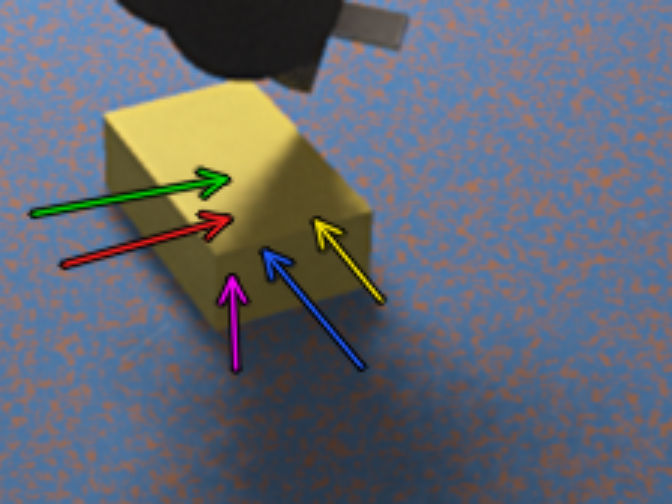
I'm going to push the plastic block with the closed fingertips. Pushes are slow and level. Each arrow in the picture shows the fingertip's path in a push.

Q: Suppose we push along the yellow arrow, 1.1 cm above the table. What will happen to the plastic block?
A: It slides, and turns counterclockwise by about 10° (seen from above).
